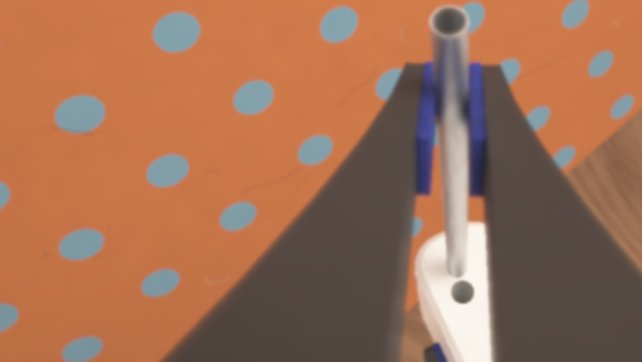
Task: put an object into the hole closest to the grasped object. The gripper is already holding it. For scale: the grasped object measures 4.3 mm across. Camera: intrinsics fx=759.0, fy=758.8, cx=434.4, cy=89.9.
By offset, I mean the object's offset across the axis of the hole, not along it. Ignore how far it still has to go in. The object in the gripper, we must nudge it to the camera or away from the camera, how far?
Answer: To the camera, 4.9 mm.
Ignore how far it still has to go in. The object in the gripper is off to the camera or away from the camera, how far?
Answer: Away from the camera, 4.9 mm.
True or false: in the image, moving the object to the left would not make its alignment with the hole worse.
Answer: False
